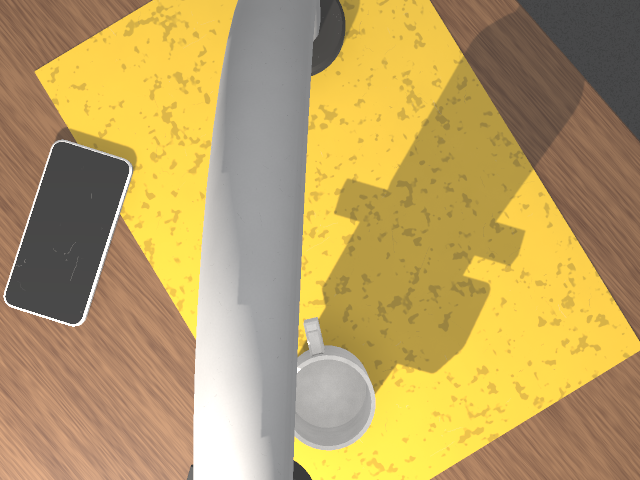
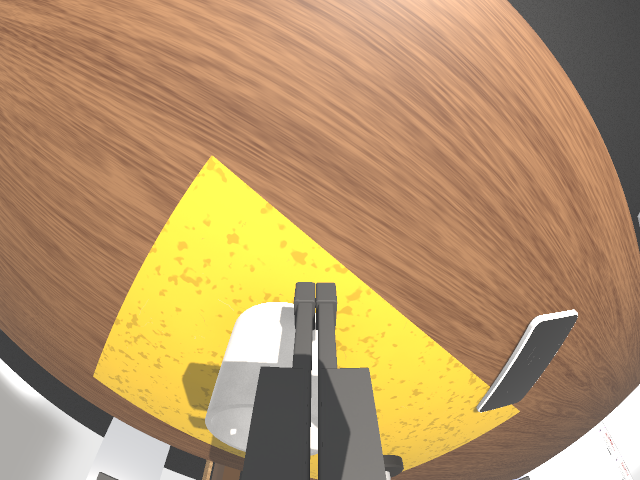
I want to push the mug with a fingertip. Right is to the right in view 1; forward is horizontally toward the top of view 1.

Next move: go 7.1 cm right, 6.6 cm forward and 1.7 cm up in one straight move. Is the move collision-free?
No.
